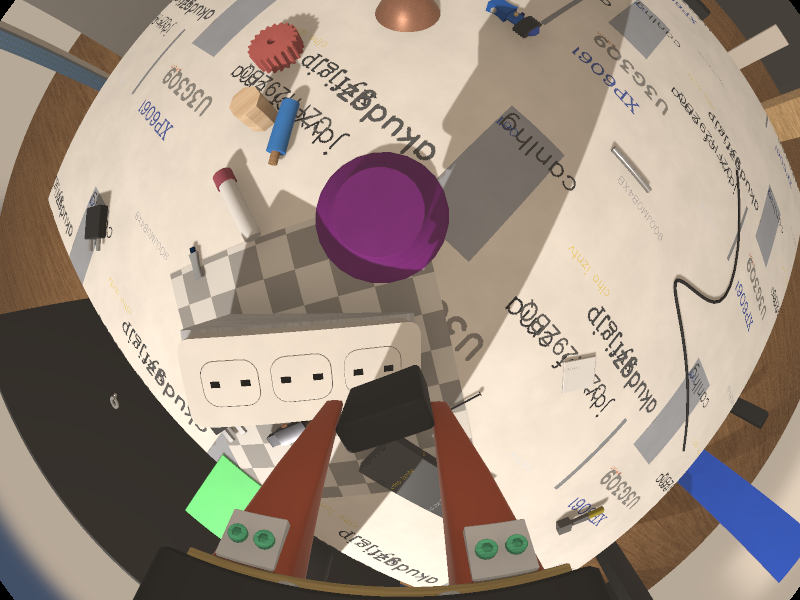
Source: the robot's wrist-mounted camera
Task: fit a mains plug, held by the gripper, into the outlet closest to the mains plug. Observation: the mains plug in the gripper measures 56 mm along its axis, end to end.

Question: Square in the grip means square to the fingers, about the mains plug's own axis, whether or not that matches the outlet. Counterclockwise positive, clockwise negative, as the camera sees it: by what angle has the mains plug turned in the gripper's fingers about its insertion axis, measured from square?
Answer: 22.5°

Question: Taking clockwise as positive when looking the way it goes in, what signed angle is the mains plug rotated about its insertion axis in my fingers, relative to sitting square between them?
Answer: -22.5°

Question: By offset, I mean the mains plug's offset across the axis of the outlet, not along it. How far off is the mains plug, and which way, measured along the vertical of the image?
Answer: 9.1 mm toward the top

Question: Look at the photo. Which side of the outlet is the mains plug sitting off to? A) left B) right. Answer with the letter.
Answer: A

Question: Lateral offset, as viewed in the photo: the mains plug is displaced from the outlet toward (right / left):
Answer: Left

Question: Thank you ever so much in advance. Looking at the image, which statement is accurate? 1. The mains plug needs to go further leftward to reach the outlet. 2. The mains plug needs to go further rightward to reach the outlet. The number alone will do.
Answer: 2

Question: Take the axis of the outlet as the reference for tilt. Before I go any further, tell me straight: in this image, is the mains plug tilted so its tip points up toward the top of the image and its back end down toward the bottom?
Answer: Yes

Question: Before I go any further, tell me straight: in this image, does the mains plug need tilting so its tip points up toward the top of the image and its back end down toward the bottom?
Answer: No

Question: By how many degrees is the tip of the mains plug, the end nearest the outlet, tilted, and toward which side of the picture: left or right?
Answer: 20.3° to the right

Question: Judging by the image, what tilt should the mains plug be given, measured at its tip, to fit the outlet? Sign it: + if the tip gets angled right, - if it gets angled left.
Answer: -20.3°

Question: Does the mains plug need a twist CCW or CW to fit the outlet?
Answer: It needs a 21.3° twist CW.

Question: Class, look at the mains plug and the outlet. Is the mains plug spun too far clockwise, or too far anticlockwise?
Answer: anticlockwise
